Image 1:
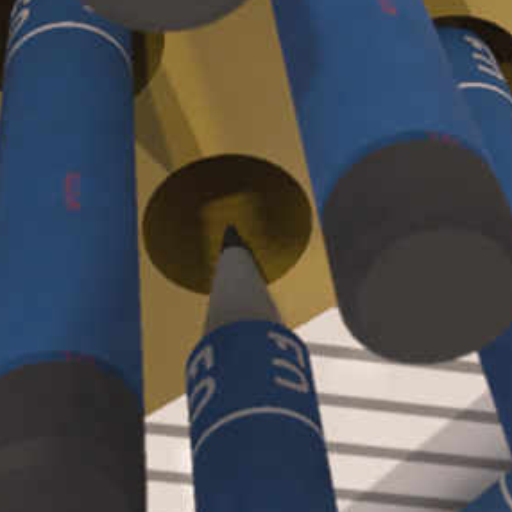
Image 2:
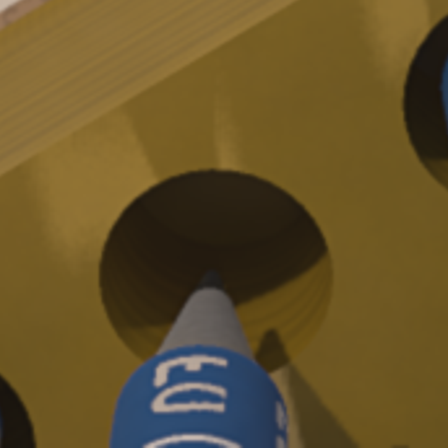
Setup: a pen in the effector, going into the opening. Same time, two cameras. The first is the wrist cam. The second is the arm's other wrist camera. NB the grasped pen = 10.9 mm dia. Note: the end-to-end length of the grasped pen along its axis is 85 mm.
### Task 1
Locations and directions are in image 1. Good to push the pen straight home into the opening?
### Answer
Yes. It's lined up and straight, so guide it straight in.
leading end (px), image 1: (230, 229)
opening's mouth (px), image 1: (227, 227)
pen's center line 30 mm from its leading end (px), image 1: (256, 434)
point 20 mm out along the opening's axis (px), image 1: (244, 355)
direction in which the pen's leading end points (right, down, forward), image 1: [-0.16, -0.48, 0.86]
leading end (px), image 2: (212, 277)
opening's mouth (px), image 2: (216, 278)
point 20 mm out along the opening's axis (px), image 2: (205, 412)
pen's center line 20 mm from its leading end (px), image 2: (201, 411)
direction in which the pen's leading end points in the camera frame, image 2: [0.01, -0.22, 0.98]
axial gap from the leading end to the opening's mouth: 0 mm
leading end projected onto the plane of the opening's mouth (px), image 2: (212, 276)
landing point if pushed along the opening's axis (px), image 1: (230, 228)
